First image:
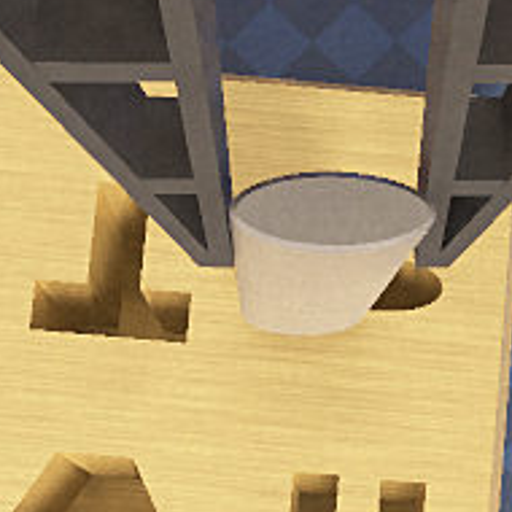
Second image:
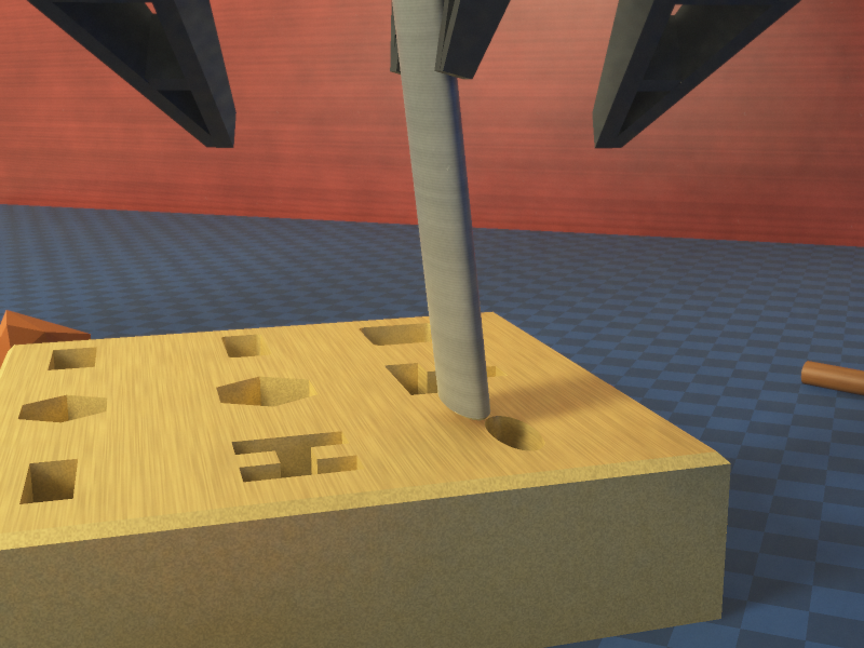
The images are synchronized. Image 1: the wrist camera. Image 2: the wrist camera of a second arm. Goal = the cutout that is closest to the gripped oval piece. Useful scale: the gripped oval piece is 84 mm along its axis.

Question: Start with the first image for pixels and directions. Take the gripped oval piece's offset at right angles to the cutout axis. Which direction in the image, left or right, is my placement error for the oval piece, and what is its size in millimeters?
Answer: Left, 12 mm
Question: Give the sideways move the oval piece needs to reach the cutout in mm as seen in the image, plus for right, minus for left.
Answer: +12 mm
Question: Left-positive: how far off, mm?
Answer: 12 mm
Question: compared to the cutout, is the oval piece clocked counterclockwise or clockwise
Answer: counterclockwise
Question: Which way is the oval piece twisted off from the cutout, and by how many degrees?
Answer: Counterclockwise, 5°
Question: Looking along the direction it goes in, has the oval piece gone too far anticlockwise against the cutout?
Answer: Yes
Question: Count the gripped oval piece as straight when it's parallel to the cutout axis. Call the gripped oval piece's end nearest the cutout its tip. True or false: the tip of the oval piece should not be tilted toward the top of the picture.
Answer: True
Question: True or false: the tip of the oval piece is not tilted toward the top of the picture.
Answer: False
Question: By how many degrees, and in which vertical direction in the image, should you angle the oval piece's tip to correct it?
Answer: 8° down
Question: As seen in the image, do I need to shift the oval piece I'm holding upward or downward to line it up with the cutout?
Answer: upward
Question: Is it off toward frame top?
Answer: No
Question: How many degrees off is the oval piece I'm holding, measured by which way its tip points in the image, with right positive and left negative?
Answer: -3°
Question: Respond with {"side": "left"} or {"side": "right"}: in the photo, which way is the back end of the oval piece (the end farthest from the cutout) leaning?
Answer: {"side": "right"}
